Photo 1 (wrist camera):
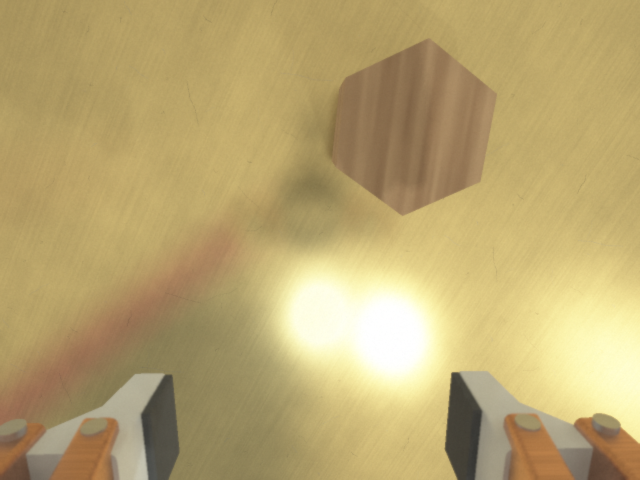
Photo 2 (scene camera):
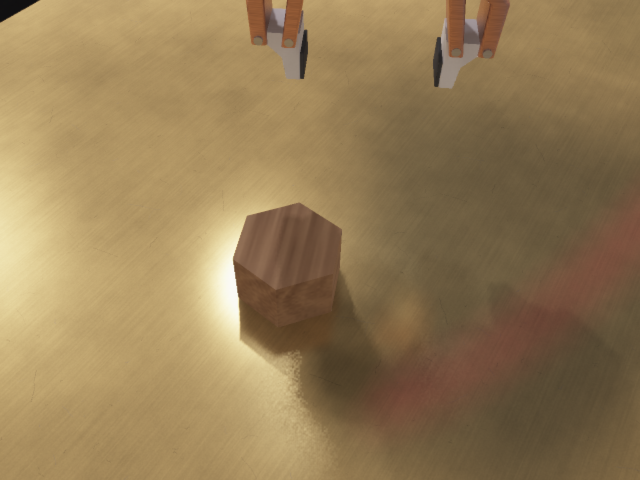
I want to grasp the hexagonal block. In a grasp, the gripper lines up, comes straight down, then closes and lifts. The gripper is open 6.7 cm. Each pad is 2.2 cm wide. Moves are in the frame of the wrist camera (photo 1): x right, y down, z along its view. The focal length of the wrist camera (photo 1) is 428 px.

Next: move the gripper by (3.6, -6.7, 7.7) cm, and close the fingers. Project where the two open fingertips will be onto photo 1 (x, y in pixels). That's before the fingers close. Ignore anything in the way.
(320, 183) and (476, 183)

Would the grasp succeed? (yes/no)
yes

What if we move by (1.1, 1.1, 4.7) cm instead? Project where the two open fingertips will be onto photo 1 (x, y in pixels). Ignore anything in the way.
(251, 389) and (438, 387)

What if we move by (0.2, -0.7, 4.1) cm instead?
(223, 344) and (418, 342)

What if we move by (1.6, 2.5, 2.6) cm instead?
(255, 460) and (472, 457)
